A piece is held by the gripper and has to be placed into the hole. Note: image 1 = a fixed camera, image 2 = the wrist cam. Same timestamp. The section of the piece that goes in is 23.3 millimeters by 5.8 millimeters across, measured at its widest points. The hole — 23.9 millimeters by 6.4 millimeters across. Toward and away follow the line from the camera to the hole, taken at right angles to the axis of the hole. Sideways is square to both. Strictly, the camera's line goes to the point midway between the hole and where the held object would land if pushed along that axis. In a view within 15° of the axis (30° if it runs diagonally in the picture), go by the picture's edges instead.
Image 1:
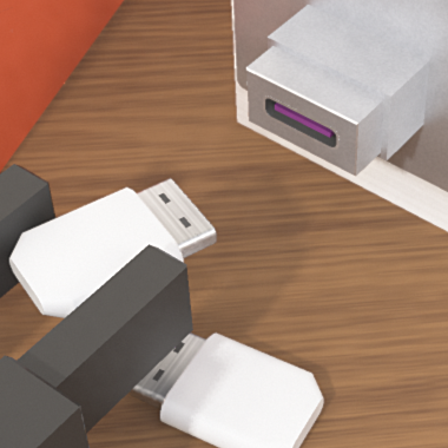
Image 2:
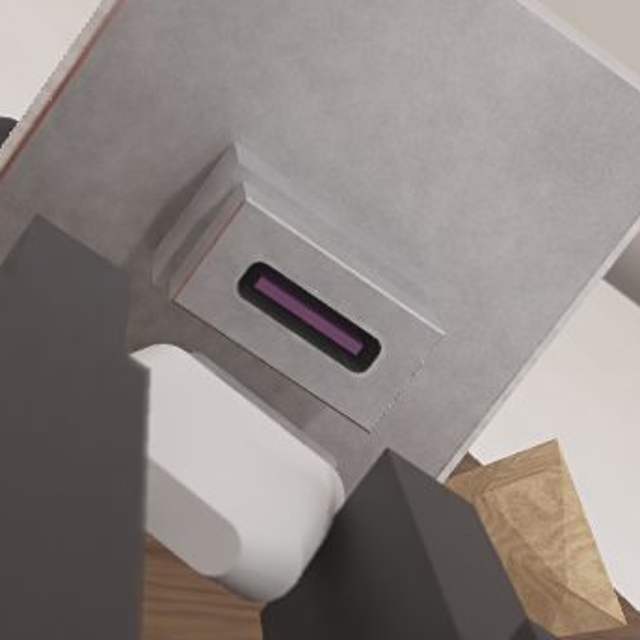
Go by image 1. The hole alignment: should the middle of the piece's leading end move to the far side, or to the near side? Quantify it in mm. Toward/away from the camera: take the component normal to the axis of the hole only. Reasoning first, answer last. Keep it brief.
Image 1: tip at [193, 210], hole at [300, 122]
Image 2: tip at [253, 422], hole at [309, 318]
Let g be the gap along the axis, d the offset away from image 1's camera, and s the offset downward in image 1
s ≈ -1.5 mm
In image 1 it looks 35.6 mm out along the axis: 0.81 g + 0.59 d = 35.6
In image 2 it looks -10.6 mm across the axis (right is positive): -1.0 d + 0.06 s = -10.6
Solving: g = 36.3 mm, d = 10.5 mm
Answer: 10.5 mm to the near side

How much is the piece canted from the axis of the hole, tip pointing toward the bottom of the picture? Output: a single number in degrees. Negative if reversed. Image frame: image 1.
16

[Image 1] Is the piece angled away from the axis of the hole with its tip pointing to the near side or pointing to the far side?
Near side
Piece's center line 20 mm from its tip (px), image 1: [124, 241]
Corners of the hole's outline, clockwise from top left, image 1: [264, 95], [336, 132], [336, 149], [265, 113]
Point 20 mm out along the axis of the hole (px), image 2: [323, 361]
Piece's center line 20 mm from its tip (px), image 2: [218, 450]
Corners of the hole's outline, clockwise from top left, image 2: [256, 256], [386, 344], [361, 378], [231, 290]
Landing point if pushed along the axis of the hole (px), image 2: [239, 333]
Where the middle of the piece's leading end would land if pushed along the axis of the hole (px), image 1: [279, 133]

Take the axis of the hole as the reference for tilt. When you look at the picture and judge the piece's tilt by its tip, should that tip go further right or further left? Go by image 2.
The tip should go further left.

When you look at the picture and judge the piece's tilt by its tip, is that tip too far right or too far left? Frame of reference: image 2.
The tip is too far right.
